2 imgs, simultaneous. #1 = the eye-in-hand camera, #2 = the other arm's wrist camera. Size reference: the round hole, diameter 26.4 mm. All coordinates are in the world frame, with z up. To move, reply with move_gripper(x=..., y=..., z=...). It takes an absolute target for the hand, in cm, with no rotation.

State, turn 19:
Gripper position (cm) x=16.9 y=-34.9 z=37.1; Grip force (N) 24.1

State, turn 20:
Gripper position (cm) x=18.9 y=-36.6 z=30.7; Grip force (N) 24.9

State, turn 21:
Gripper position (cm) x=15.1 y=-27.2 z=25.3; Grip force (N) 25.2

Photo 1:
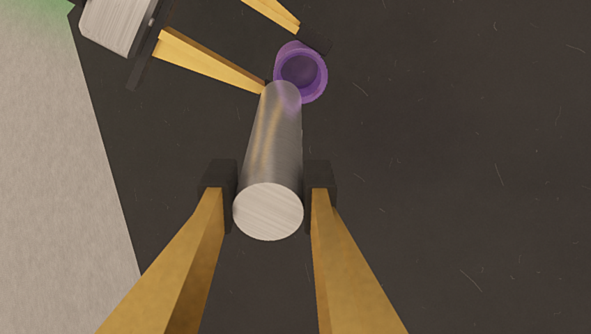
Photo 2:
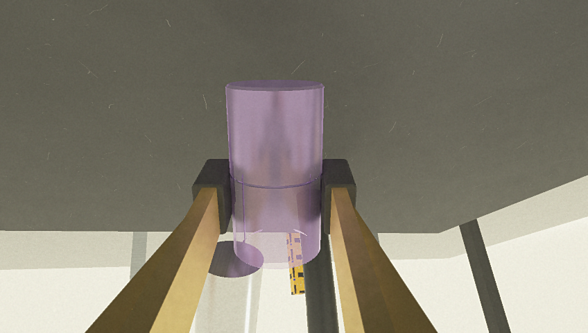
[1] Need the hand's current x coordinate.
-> 15.1 cm
